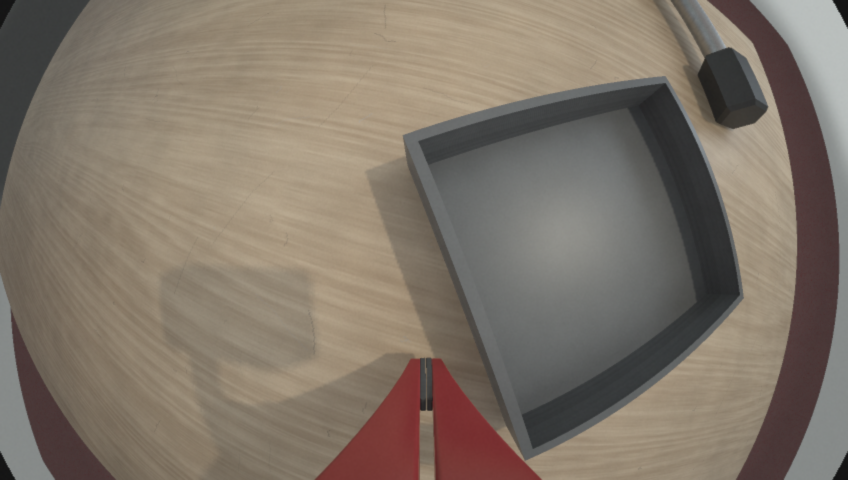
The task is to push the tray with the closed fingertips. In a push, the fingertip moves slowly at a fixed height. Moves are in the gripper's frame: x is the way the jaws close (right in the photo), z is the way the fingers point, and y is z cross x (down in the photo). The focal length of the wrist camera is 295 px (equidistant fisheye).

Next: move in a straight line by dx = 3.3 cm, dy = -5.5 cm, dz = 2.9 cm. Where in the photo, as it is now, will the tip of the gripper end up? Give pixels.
[512, 191]

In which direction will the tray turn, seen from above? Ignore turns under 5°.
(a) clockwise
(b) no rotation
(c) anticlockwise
a
